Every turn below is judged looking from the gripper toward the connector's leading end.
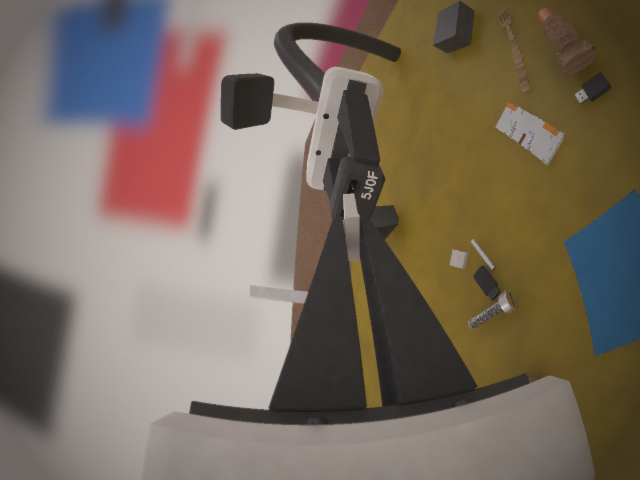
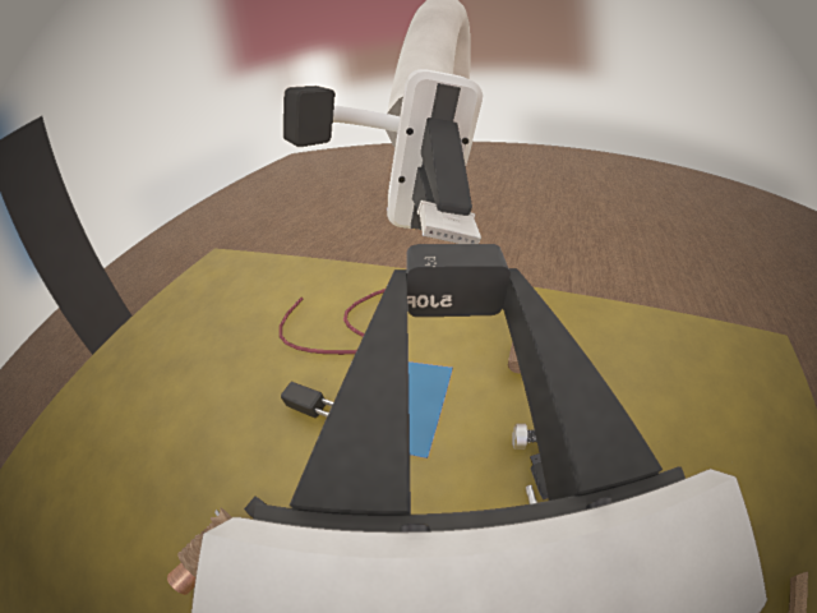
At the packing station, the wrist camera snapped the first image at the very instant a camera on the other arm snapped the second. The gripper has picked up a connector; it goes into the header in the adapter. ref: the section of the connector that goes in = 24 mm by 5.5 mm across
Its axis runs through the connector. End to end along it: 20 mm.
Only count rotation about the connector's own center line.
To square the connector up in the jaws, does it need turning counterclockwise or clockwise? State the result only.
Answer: clockwise
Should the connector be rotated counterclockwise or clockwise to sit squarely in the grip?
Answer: clockwise
